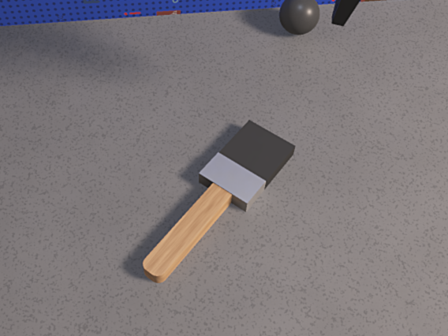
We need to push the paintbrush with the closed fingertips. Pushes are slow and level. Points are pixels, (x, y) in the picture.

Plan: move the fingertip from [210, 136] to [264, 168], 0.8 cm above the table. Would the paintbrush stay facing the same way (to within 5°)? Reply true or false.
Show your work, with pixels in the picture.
In the picture, it goes mostly right.
The center of mass is at [226, 187].
The push's line passes above the center of mass.
Pushing right, above the center of mass, turns it clockwise.
Answer: false
